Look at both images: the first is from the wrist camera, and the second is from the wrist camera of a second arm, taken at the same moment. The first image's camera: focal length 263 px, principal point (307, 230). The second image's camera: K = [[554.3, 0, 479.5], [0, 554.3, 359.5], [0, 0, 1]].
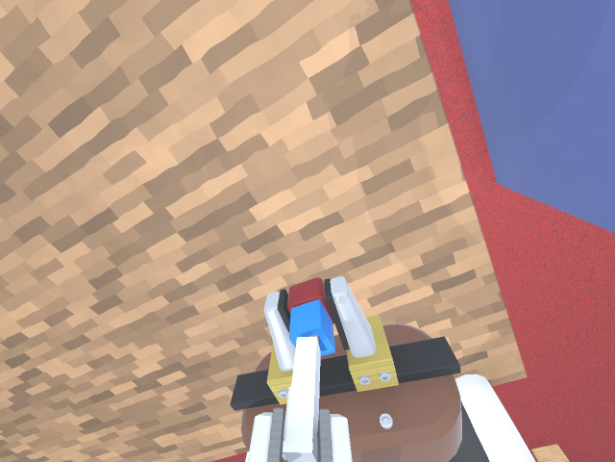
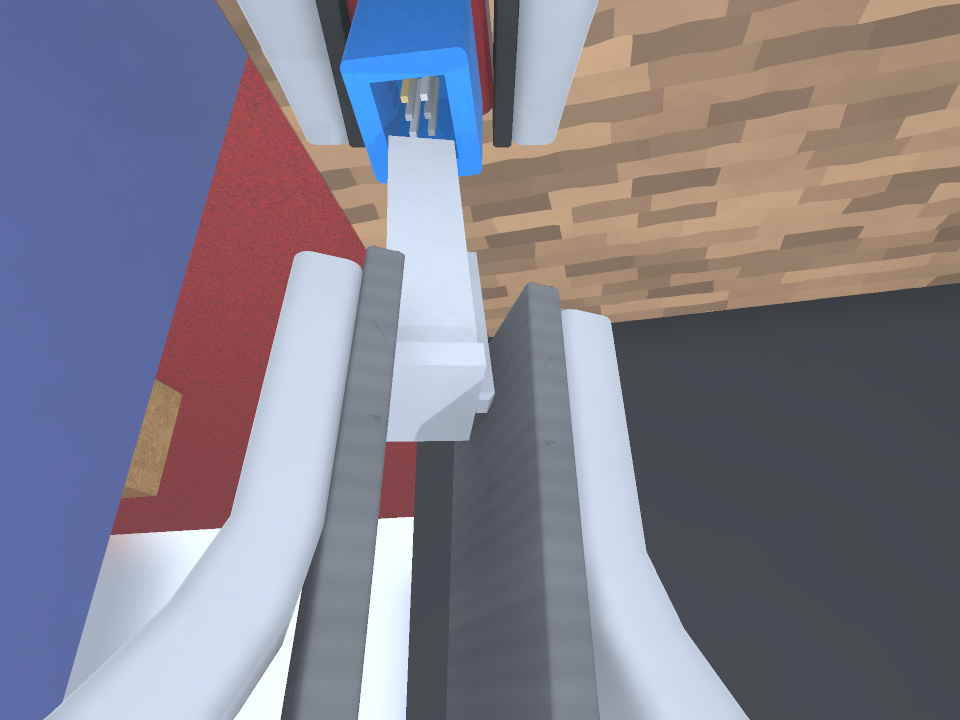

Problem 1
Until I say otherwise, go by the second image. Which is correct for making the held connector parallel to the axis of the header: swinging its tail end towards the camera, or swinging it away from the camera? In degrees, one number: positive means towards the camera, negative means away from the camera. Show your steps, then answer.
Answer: If it were straight, the held connector would be seen about 38° from end-on
It's seen about 33° from end-on
Its tail end leans 38 - 33 = 5° towards the camera, so its tip points away from the camera
Answer: -5
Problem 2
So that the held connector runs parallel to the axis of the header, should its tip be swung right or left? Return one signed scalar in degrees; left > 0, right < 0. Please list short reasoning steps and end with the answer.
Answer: Tip at (419, 173)
20 mm back along its center line: (425, 312)
If it were straight, that would be at (404, 323)
The difference has a component of 19.6 px right
At about 11.91 px/mm, that's 19.6 / 11.91 = 1.6 mm
Its tail end leans asin(1.6 / 20) = 5° that way, so its tip points left
Answer: -5
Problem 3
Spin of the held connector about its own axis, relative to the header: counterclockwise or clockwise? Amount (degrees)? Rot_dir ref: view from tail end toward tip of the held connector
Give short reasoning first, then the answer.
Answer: Across its tip, its midline runs from (388, 171) to (450, 175)
Matched to the header, that would run from (389, 178) to (449, 168)
So it's rolled about 15° clockwise
Answer: Clockwise, 15°
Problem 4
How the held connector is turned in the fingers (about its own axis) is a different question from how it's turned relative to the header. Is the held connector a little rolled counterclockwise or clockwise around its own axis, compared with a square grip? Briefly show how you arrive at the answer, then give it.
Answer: Across its tip, its midline runs from (388, 171) to (450, 175)
Square in the fingers, that would run from (388, 166) to (449, 180)
So it's rolled about 11° counterclockwise
Answer: Counterclockwise
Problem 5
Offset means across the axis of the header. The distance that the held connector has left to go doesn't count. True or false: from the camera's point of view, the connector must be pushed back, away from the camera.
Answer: False
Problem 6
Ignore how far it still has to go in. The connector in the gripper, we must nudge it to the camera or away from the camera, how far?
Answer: To the camera, 4.2 mm.
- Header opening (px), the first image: (312, 345)
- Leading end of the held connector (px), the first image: (309, 343)
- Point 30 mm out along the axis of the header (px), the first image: (315, 452)
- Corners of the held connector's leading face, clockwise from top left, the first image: (296, 336), (317, 335), (320, 350), (301, 351)
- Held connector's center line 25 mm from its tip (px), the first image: (302, 436)
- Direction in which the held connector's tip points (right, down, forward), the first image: [0.07, -0.58, 0.81]
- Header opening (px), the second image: (416, 122)
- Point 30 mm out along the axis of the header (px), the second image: (388, 370)
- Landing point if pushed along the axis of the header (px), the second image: (421, 158)
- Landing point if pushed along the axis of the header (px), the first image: (309, 337)
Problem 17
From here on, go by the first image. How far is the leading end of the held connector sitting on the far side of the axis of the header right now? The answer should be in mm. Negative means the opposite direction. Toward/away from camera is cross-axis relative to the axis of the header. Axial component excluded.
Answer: -4.1
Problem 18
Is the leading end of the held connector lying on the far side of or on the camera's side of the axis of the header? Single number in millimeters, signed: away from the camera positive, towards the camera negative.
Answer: -4.1
